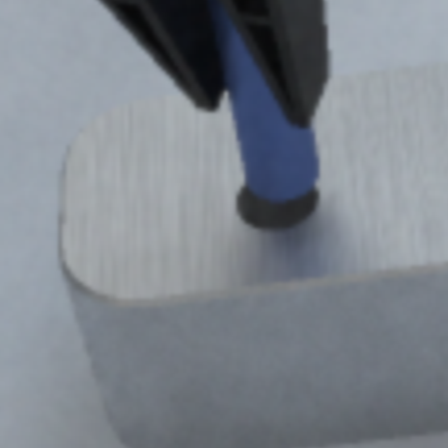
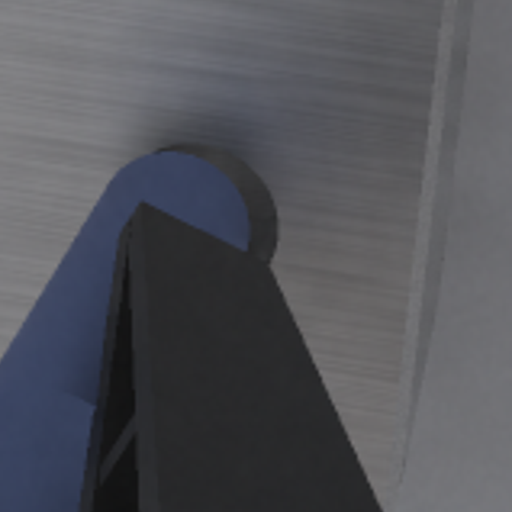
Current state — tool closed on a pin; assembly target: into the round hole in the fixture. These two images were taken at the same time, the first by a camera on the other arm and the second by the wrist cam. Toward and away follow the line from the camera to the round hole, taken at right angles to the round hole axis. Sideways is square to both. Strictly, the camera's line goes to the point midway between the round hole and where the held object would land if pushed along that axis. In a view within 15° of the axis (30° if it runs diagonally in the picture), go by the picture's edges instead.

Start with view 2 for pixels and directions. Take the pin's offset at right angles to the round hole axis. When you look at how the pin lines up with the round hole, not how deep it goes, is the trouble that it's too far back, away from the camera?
No

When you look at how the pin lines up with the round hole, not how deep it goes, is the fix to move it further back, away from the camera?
Yes

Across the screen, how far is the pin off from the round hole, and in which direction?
1 mm to the left

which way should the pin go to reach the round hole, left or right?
right
